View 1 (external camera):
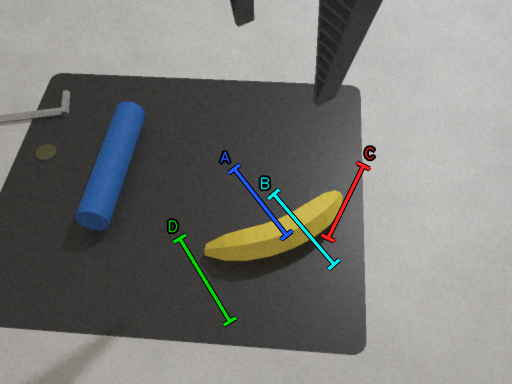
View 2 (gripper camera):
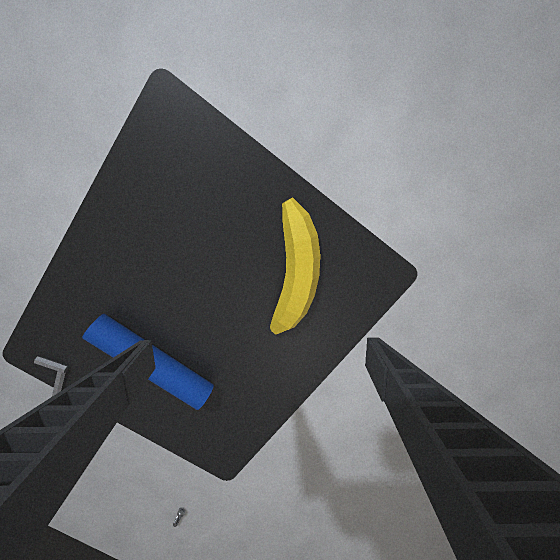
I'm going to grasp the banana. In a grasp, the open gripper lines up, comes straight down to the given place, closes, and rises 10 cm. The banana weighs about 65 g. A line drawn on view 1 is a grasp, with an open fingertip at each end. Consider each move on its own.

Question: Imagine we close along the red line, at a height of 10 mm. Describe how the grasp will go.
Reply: A finger catches its edge, and pushes it aside.

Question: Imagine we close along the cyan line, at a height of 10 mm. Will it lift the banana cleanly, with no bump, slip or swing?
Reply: Yes.

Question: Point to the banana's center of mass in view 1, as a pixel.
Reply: (282, 230)
